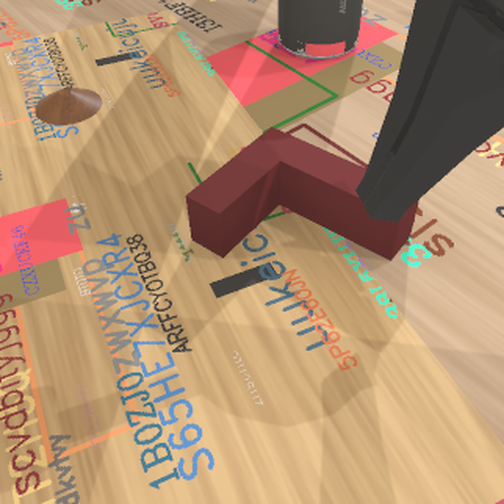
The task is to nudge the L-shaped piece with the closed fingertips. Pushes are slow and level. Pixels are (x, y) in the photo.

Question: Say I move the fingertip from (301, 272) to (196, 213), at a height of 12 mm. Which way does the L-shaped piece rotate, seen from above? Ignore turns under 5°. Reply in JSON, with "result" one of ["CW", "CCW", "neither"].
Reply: {"result": "CW"}
